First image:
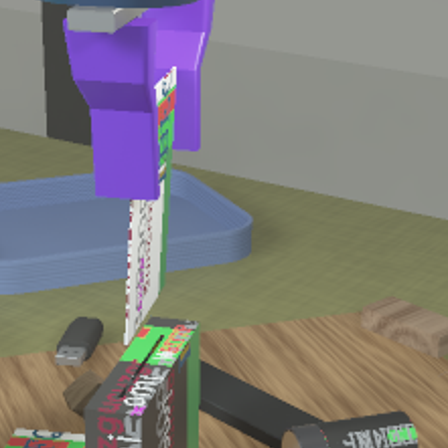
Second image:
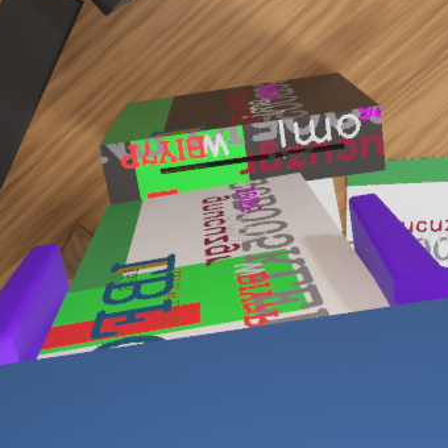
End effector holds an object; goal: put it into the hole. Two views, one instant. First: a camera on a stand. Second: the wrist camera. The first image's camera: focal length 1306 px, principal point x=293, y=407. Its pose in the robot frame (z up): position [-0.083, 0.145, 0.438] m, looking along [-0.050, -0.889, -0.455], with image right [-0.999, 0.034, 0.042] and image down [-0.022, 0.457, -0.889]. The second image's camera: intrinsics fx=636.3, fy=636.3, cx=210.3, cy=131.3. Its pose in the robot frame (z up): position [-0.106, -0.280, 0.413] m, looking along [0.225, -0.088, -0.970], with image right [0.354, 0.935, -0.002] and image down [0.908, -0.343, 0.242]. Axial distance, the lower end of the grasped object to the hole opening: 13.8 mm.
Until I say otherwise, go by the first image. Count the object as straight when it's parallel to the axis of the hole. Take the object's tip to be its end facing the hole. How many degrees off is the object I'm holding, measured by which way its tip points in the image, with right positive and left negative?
-2.9°
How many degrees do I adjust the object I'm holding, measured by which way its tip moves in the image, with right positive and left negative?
2.9°
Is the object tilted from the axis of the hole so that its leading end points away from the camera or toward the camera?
Away
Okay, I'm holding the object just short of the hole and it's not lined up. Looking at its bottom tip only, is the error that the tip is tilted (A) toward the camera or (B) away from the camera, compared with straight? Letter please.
B
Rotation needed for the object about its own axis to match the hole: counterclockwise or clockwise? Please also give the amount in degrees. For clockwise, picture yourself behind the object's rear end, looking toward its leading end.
Clockwise, 1.2°
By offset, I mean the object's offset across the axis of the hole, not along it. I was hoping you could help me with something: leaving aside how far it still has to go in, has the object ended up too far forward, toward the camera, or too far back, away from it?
back
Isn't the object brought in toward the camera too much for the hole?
No
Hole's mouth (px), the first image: x=142, y=364
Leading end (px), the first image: x=145, y=313
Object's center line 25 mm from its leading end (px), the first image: x=148, y=252
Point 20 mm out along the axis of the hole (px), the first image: x=142, y=314
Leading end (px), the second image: x=203, y=190
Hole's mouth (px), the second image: x=251, y=158
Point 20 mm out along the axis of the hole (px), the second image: x=256, y=180
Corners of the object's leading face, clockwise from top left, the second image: x=112, y=204, x=294, y=173, x=295, y=176, x=112, y=207
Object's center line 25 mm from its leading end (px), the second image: x=205, y=218
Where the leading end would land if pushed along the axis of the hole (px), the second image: x=204, y=175
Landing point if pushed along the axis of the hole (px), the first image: x=146, y=347
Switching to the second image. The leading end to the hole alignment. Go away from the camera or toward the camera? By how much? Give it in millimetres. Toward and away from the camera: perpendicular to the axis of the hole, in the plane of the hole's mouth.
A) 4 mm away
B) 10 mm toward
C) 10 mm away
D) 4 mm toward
D
